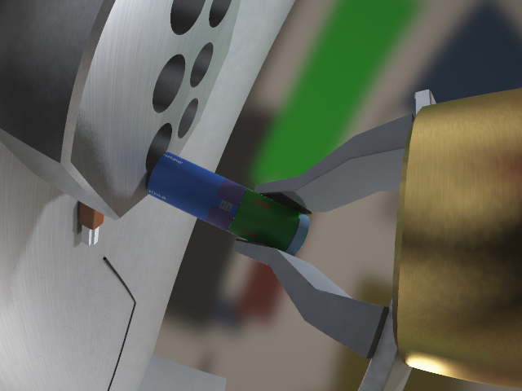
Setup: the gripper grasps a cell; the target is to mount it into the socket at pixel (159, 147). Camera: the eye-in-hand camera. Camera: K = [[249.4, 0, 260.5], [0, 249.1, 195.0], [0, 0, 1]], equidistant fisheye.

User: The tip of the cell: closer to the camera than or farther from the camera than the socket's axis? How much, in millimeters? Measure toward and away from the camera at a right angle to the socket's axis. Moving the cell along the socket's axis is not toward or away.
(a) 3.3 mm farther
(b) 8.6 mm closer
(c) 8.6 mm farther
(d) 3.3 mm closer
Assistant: c
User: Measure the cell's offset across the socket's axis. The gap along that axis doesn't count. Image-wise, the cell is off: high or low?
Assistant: Low
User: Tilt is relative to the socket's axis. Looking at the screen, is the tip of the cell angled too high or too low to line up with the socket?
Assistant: Too high
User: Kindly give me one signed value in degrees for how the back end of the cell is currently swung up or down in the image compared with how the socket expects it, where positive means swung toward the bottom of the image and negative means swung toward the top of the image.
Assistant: +1.8°
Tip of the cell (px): x=158, y=173
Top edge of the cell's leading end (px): x=168, y=151
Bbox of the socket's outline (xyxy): [145, 122, 172, 172]
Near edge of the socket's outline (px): x=151, y=142
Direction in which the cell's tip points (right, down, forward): [-0.90, -0.42, -0.10]
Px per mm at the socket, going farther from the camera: 0.8
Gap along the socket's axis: 1.5 mm
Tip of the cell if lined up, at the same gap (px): x=162, y=149
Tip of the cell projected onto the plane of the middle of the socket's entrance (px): x=155, y=171
